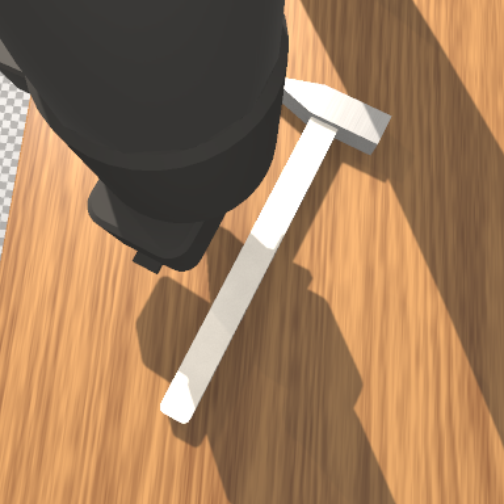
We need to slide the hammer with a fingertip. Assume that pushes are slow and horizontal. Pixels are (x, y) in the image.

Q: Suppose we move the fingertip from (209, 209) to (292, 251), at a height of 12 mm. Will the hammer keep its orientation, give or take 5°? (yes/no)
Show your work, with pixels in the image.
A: In the image, it goes mostly right.
The center of mass is at (323, 134).
The push's line passes below the center of mass.
Pushing right, below the center of mass, turns it counterclockwise.
Answer: no
